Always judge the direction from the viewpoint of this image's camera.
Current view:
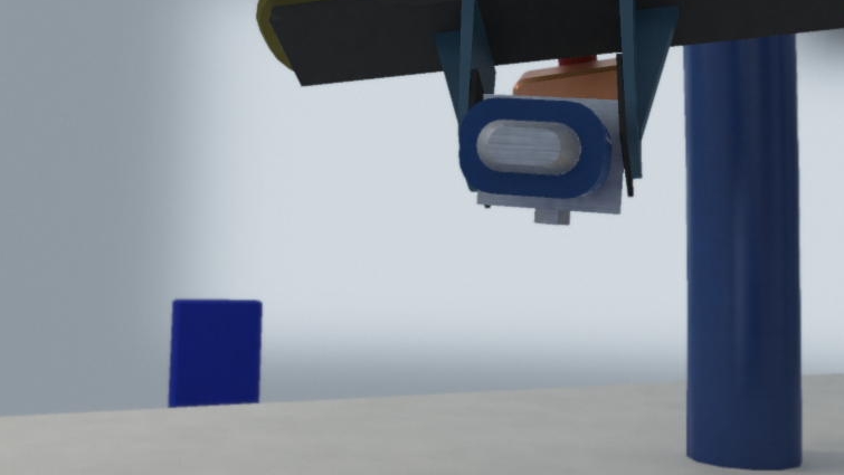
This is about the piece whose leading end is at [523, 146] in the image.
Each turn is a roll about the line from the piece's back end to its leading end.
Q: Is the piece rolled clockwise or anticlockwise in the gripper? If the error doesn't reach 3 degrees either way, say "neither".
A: clockwise
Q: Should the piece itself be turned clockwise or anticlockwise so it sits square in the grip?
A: anticlockwise
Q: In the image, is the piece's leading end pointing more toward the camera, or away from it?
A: toward
